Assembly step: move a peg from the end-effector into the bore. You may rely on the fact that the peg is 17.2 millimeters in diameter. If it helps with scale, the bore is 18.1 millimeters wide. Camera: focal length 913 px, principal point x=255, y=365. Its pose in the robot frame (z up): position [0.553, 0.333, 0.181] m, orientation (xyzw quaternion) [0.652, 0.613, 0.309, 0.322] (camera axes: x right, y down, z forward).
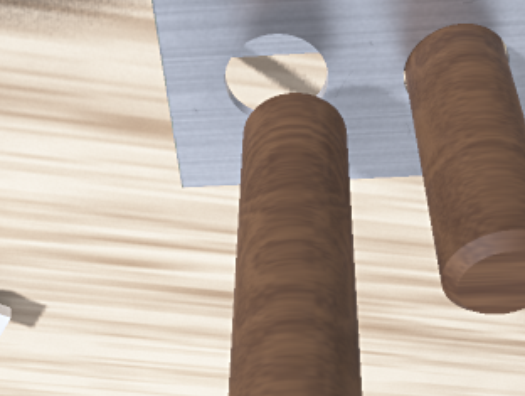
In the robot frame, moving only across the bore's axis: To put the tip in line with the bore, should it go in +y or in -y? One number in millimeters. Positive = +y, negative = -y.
-2.8

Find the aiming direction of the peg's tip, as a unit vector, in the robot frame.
[0.03, 0.03, -1.00]

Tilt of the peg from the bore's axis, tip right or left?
right

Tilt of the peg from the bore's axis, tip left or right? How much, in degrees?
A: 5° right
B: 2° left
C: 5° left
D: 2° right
D

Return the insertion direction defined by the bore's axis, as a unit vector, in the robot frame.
[0.00, 0.00, -1.00]

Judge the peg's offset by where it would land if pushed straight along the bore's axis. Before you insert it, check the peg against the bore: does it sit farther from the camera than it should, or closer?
Farther

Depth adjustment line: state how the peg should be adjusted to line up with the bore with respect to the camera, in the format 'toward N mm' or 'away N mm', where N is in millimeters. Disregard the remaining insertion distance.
toward 1.0 mm

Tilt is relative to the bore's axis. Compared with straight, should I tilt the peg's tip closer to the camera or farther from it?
Closer to the camera.

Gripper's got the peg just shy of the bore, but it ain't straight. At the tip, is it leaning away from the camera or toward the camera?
Away
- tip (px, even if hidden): x=294, y=129
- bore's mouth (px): x=276, y=80
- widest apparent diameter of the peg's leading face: 79 px
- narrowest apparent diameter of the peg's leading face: 65 px
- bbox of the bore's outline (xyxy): [224, 34, 327, 122]

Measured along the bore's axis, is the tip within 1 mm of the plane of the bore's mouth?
no
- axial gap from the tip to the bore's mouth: 12.4 mm
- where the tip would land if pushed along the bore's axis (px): x=292, y=84
